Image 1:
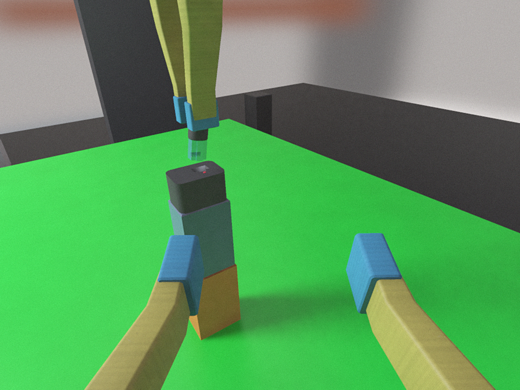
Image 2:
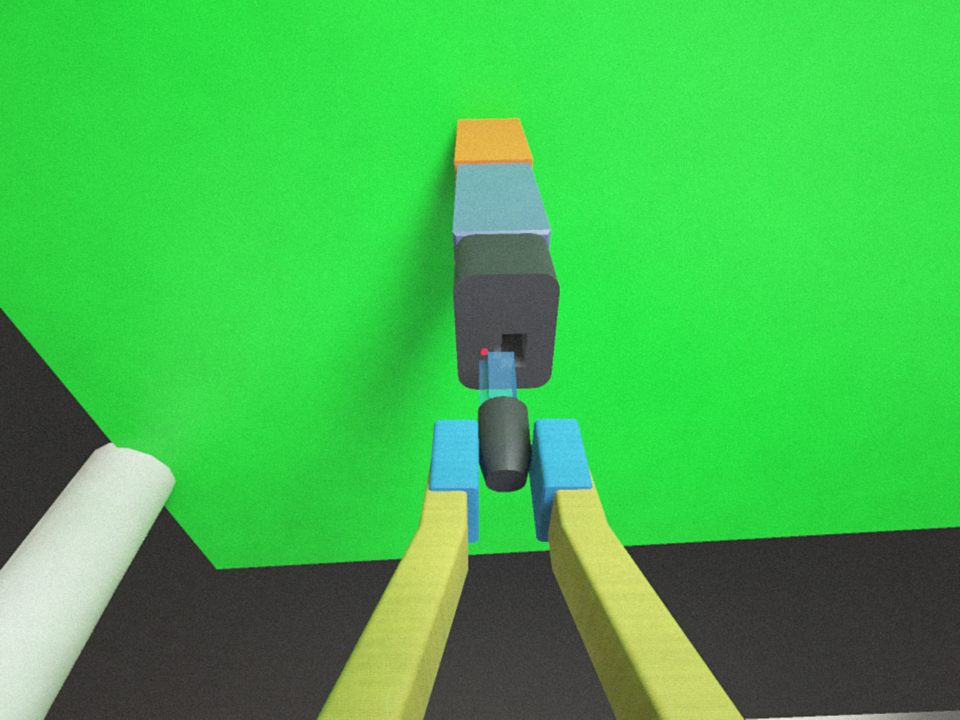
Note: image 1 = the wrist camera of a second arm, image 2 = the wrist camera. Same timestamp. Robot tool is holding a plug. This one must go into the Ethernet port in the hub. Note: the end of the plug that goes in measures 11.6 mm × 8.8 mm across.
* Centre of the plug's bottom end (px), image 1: x=197, y=158
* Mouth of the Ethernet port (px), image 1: x=199, y=168
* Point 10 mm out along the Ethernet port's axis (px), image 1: x=198, y=156
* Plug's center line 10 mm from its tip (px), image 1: x=197, y=145
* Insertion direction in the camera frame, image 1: [0.02, 0.87, 0.49]
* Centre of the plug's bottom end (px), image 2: x=500, y=366
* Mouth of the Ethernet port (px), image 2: x=514, y=350
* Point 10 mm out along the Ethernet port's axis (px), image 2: x=516, y=373
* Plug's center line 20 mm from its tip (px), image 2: x=503, y=429
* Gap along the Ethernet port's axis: 10.5 mm
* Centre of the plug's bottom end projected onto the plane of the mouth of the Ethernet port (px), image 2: x=498, y=342
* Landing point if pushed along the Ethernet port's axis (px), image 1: x=198, y=171
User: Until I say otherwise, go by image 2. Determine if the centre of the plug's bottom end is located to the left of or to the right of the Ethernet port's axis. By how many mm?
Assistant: Left, 4.2 mm
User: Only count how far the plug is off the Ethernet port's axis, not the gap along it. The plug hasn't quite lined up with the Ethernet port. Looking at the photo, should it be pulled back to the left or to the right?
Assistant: It should be pulled back to the right.
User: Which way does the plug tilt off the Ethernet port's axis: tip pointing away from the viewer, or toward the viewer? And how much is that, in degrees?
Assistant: Toward, 9 degrees
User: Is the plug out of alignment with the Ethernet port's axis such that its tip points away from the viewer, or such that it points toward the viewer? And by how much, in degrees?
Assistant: Toward, 9 degrees
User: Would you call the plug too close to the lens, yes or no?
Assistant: Yes
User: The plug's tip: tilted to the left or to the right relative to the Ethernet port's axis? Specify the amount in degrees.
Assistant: Right, 1 degree
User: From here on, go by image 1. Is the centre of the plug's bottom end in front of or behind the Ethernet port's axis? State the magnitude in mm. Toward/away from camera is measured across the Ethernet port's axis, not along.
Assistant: In front, 5.3 mm
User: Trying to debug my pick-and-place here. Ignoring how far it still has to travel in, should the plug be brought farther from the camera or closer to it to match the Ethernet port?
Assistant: Farther
